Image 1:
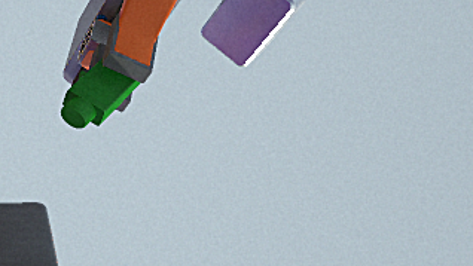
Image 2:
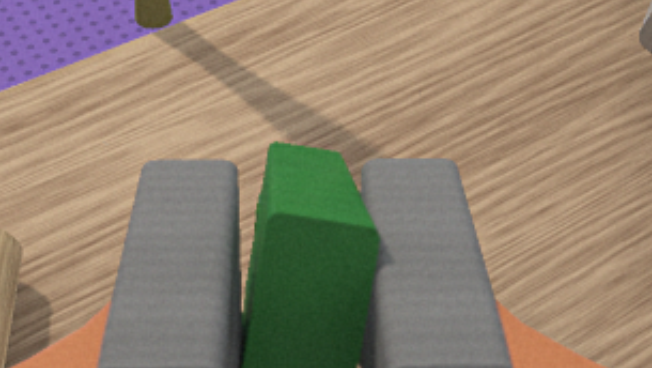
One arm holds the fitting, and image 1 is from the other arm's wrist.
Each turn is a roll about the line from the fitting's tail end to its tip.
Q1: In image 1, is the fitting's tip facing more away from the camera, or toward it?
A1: toward
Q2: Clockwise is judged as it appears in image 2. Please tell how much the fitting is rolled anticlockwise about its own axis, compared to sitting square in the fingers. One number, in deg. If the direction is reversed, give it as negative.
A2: -10
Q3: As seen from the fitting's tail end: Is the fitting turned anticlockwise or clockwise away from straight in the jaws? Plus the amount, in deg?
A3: 10 degrees clockwise
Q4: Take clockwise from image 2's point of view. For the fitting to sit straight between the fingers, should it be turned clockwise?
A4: no
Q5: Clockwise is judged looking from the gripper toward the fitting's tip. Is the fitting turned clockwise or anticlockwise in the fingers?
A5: clockwise
